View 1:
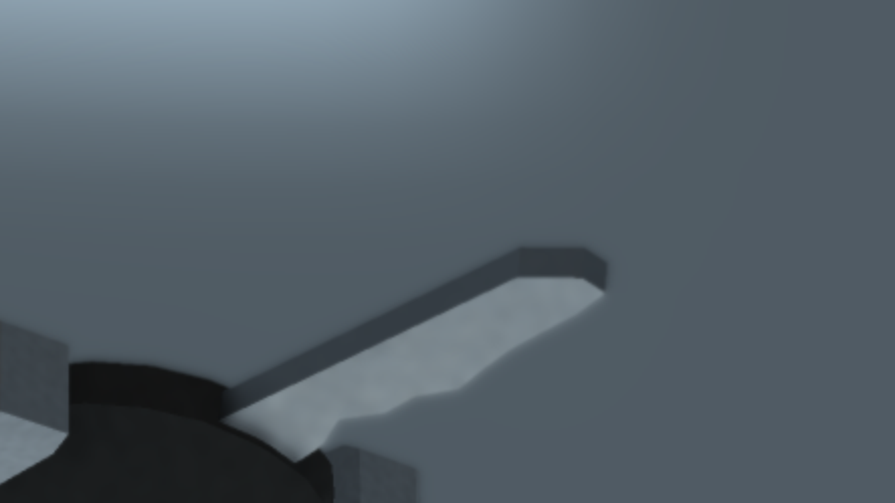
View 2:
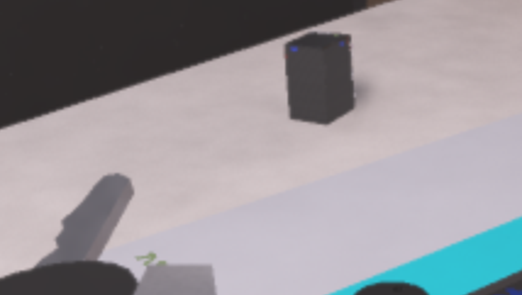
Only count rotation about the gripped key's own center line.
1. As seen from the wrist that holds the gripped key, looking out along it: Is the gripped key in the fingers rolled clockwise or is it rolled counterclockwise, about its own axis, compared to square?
counterclockwise

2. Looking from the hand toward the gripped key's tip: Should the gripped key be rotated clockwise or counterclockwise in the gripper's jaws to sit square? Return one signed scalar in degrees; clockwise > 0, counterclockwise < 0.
10

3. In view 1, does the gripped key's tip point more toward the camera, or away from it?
toward

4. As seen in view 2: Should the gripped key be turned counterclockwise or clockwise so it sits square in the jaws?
clockwise

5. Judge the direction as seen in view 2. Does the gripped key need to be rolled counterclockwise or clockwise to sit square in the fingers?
clockwise
